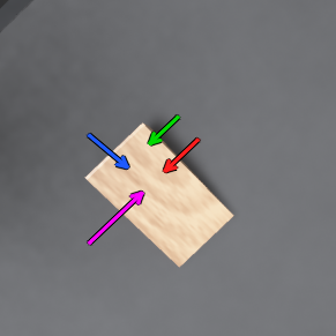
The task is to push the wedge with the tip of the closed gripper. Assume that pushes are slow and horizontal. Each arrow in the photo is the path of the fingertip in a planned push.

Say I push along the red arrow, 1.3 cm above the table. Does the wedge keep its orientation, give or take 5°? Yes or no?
Yes
